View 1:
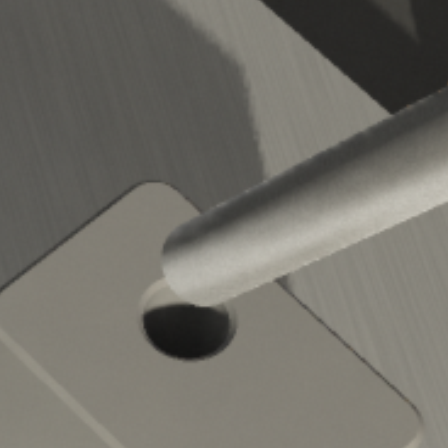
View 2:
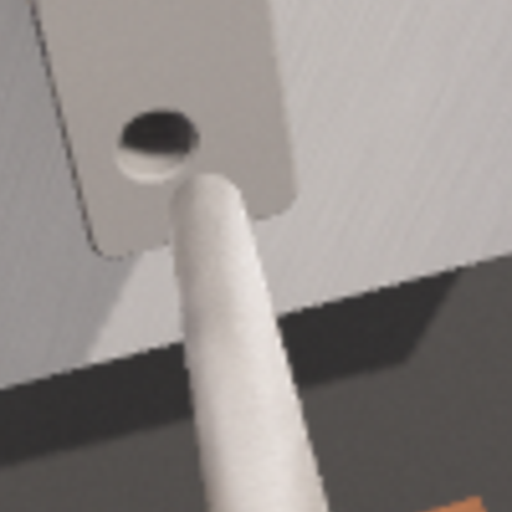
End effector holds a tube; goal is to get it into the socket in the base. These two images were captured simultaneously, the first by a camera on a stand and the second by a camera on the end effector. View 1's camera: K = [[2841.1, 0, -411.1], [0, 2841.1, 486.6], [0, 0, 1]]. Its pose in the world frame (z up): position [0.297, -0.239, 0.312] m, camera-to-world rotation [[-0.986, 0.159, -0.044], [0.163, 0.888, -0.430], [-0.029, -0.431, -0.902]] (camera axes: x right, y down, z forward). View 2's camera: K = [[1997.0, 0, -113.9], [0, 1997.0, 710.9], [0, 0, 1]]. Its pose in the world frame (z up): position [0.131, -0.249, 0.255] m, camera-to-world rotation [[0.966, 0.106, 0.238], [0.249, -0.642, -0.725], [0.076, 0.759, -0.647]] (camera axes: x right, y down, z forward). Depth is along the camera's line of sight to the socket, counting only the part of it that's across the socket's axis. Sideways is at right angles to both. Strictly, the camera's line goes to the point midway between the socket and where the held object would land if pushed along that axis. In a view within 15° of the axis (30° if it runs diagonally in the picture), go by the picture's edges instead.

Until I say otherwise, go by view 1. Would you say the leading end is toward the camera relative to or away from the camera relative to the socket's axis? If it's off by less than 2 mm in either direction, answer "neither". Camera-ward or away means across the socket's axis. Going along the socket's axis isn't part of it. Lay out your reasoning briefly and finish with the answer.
View 1: leading end at [201, 263], socket at [187, 317]
View 2: leading end at [205, 211], socket at [156, 146]
Let g be the gap along the axis, d the offset away from view 1's camera, and s the offset to the right in view 1
s ≈ -0.3 mm
In view 1 it looks 5.7 mm out along the axis: 0.51 g + 0.86 d = 5.7
In view 2 it looks 3.4 mm across the axis (right is positive): -0.9 d - 0.44 s = 3.4
Solving: g = 17.3 mm, d = -3.6 mm
Answer: toward
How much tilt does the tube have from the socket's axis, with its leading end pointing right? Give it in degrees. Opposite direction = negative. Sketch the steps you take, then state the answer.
Leading end at [201, 263]
30 mm back along its center line: [355, 189]
If it were straight, that would be at [255, 101]
The difference has a component of 123.0 px right
At about 11.02 px/mm, that's 123.0 / 11.02 = 11.2 mm
Its back end leans asin(11.2 / 30) = 22° that way, so its leading end points left
Answer: -22
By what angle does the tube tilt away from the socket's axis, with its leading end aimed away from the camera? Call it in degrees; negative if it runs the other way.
9
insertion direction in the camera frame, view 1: [0.03, 0.43, 0.90]
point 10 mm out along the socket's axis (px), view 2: [169, 193]
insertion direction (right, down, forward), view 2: [-0.08, -0.76, 0.65]
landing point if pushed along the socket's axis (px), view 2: [180, 129]
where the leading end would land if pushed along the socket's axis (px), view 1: [175, 344]
